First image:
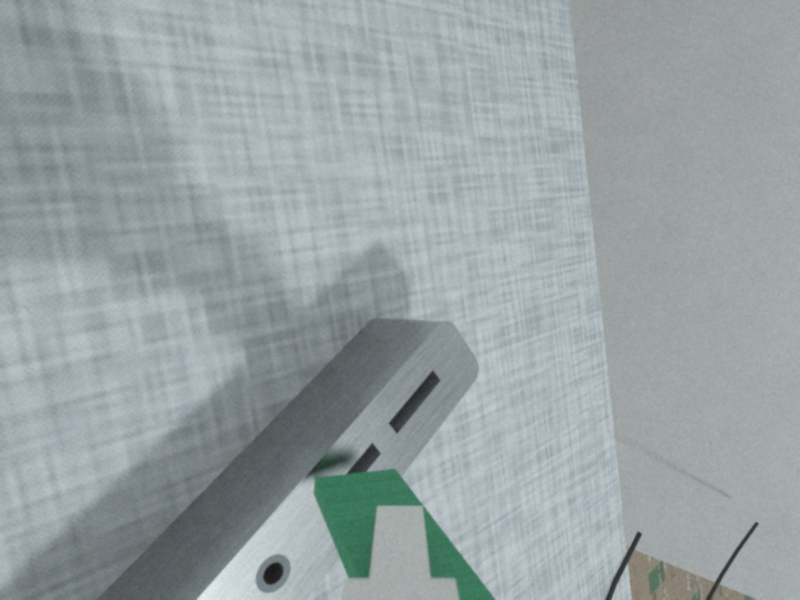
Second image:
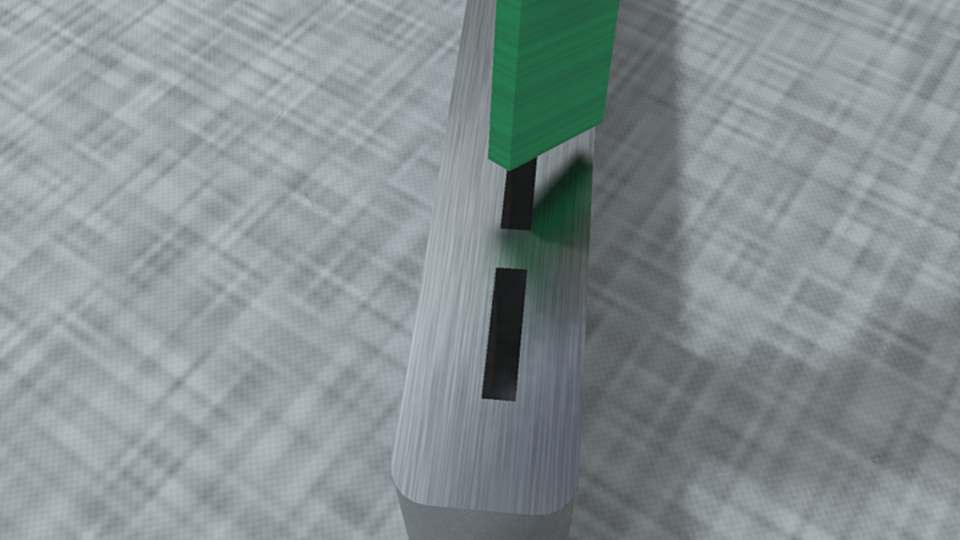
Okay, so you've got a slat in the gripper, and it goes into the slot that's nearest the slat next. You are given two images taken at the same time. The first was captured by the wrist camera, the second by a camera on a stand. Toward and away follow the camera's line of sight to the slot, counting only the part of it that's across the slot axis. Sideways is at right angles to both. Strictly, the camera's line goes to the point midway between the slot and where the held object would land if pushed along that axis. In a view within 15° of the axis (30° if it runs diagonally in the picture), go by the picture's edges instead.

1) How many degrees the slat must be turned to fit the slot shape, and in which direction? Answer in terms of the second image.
40° counterclockwise
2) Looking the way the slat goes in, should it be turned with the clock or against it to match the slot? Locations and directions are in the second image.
Against it
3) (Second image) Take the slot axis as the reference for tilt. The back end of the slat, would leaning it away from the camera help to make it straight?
No
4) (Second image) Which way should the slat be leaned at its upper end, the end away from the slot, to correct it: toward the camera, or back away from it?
Toward the camera
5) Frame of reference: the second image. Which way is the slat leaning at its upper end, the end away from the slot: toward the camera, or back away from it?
Back away from it
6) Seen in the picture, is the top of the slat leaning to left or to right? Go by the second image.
right
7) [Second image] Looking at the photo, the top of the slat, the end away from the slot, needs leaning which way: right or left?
left
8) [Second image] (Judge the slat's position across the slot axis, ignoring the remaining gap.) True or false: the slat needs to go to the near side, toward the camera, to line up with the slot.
True
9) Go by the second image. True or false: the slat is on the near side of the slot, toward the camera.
False
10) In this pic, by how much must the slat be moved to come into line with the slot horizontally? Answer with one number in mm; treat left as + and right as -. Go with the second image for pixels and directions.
+5 mm
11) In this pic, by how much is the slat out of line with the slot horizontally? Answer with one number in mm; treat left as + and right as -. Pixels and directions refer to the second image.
-5 mm
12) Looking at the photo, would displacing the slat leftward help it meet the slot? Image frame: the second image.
Yes
